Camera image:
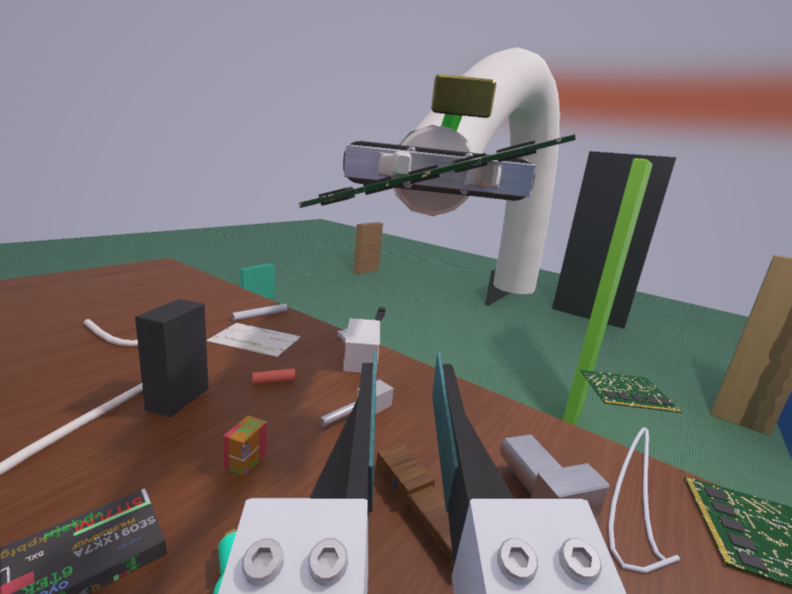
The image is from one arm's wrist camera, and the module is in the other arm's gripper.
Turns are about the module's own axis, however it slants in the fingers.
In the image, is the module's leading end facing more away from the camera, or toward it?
toward
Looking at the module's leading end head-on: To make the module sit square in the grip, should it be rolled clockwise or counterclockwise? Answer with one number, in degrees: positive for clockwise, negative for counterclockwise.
19.4
